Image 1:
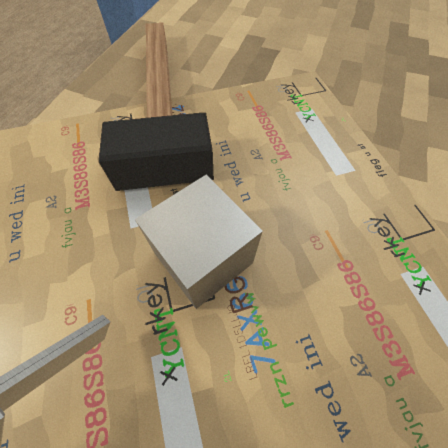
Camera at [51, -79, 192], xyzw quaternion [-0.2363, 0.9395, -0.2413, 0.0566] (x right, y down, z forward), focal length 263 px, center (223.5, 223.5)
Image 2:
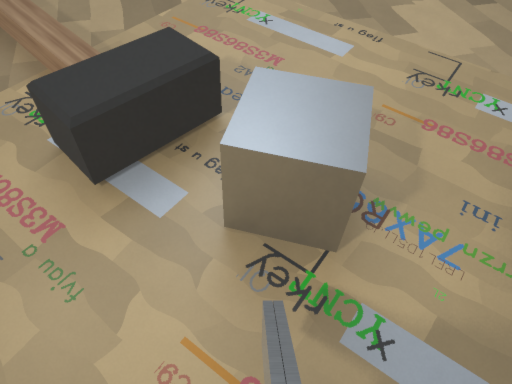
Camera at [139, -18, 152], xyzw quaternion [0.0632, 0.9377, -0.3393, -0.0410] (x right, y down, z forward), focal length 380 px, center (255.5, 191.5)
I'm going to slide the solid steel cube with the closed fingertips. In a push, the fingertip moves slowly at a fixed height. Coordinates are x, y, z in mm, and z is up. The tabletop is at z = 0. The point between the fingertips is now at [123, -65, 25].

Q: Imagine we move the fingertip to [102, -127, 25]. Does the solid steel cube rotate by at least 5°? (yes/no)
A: no

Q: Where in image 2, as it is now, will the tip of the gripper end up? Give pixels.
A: [292, 180]

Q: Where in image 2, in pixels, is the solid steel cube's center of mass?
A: [295, 159]

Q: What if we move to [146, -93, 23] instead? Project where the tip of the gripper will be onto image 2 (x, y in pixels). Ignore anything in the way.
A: [198, 259]
